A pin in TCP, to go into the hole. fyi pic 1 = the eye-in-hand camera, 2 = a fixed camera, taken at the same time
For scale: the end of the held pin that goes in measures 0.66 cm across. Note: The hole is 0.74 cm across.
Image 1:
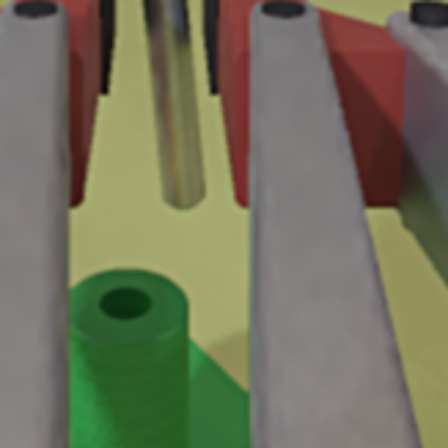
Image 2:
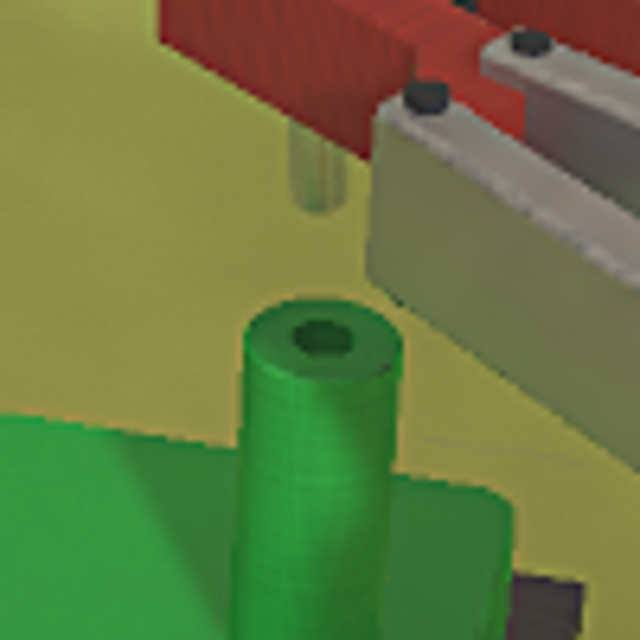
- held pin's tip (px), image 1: (184, 201)
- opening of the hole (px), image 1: (125, 303)
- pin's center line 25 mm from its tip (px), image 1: (168, 37)
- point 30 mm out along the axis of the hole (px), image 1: (124, 97)
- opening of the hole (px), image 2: (323, 338)
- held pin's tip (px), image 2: (319, 203)
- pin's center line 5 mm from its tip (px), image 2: (318, 166)
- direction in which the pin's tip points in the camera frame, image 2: [0.04, 0.79, 0.62]
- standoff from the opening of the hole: 9.7 mm
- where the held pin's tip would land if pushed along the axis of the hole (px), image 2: (314, 277)
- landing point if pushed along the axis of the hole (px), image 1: (184, 263)
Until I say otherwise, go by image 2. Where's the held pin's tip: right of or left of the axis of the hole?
left
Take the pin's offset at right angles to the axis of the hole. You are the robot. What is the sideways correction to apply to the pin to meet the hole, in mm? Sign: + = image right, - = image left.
+1.5 mm
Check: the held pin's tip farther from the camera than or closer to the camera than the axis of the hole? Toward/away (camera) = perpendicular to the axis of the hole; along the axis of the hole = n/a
farther
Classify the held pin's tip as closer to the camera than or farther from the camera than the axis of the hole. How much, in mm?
farther, 12.6 mm
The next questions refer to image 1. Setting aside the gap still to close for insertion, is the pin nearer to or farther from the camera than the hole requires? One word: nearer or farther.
farther
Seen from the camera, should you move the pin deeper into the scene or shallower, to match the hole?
Shallower
